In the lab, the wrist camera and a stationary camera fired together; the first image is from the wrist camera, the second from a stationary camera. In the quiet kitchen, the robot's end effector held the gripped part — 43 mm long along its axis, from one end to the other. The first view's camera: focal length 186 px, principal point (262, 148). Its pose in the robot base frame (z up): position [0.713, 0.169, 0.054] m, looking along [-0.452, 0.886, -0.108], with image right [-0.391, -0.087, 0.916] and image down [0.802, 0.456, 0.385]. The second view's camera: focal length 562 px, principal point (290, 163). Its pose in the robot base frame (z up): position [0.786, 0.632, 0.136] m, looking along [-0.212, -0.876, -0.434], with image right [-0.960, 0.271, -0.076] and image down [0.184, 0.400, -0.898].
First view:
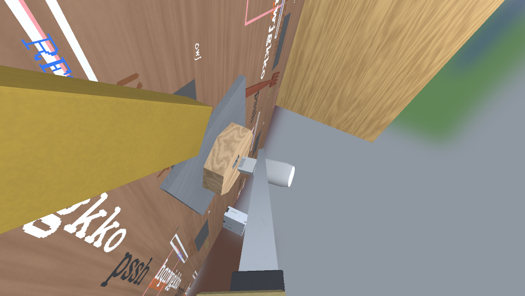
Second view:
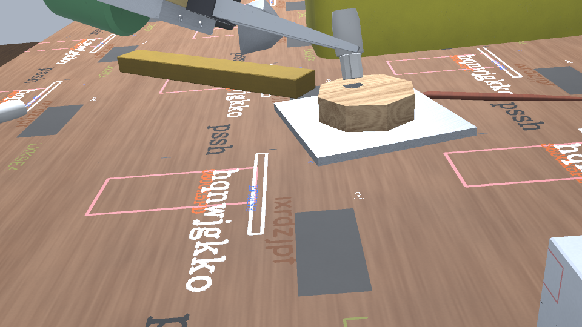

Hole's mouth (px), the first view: (235, 161)
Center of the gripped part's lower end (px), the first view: (240, 164)
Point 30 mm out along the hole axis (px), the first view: (269, 176)
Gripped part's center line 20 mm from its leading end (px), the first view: (263, 169)
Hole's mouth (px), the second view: (353, 85)
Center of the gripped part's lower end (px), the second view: (353, 78)
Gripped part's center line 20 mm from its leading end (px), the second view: (348, 46)
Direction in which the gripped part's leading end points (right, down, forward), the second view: [0.14, 0.99, 0.09]
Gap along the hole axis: 4.6 mm
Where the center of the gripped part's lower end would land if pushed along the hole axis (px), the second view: (353, 85)
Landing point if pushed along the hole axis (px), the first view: (235, 161)
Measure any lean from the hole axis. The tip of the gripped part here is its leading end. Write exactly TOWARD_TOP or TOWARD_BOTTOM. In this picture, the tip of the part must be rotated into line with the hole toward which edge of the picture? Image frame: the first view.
TOWARD_TOP
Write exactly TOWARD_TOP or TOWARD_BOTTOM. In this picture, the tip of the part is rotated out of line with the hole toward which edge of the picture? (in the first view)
TOWARD_BOTTOM
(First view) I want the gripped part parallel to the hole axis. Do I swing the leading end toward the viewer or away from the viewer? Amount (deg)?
19° toward
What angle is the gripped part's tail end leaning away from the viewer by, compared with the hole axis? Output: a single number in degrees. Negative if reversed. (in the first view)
-19
